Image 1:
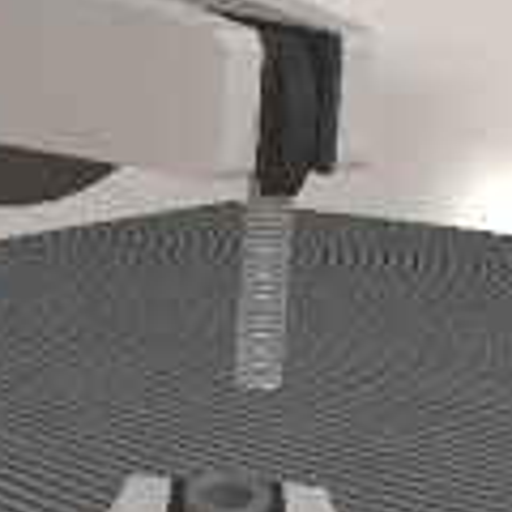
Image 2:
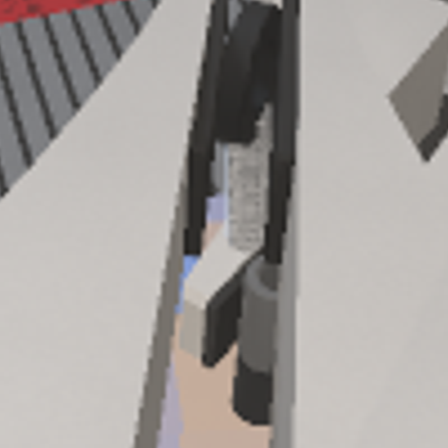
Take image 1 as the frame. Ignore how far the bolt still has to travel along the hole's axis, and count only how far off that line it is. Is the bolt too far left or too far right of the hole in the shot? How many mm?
Right, 2.9 mm

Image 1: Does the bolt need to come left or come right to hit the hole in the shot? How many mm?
Left, 2.9 mm

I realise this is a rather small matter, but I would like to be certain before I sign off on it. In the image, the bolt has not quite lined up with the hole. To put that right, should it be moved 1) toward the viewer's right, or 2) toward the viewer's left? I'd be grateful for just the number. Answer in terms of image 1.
2

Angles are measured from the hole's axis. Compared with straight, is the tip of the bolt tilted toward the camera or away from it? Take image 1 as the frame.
The tip is tilted 5° toward the camera.

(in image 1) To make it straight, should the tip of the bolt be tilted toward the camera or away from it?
The tip should be tilted 5° away from the camera.

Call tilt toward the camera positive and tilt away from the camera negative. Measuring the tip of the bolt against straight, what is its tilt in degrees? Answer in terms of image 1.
+5°

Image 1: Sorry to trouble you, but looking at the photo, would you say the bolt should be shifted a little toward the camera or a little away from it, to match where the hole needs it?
toward

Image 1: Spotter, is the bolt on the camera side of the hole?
No

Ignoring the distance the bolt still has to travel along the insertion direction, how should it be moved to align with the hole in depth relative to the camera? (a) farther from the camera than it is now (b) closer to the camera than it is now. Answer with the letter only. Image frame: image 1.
b
